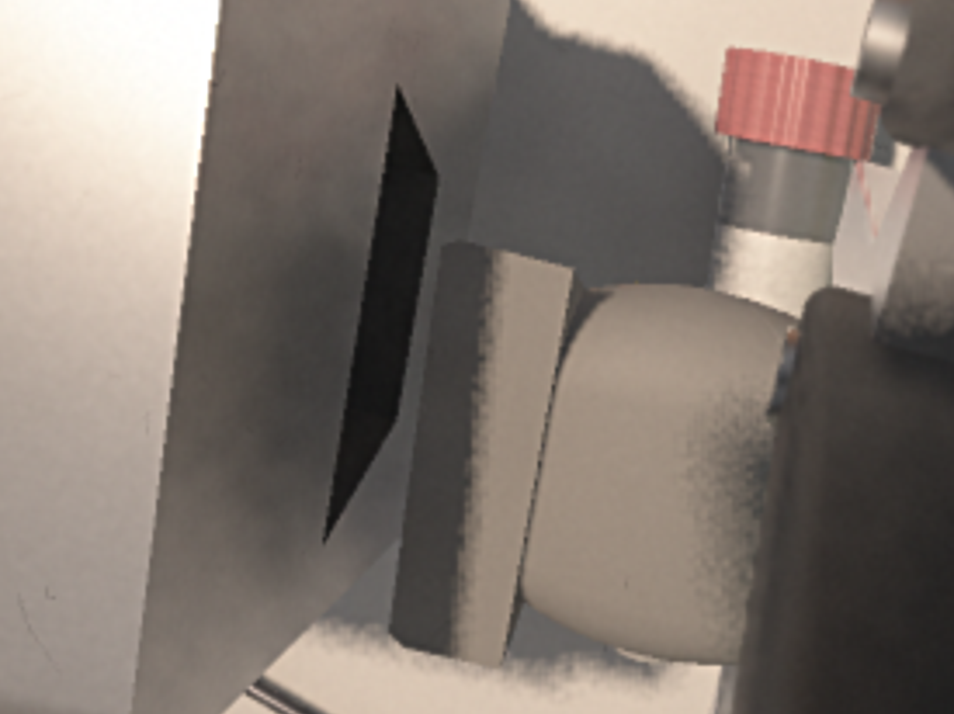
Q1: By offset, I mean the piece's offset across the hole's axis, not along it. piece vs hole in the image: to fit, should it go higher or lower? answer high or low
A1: high

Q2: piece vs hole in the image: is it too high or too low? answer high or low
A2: low

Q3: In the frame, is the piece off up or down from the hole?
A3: down

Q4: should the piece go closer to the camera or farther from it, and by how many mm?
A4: closer to the camera, 2.3 mm

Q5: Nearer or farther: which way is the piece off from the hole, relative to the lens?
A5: Farther
